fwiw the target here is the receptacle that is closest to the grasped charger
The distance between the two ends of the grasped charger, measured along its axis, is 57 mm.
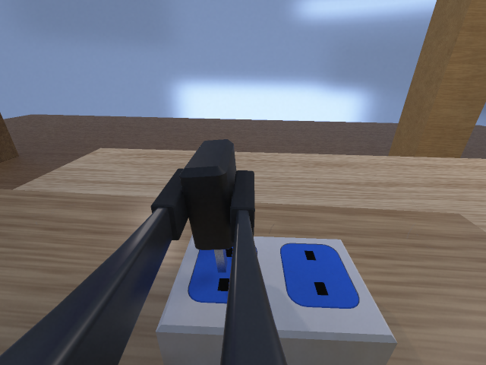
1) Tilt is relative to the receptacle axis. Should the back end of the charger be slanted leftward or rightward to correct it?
It should be slanted rightward.

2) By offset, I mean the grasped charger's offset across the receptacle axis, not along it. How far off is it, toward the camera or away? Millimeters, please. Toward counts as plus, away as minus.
-5.4 mm

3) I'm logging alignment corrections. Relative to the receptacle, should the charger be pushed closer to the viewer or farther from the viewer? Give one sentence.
It should be pushed closer to the viewer.
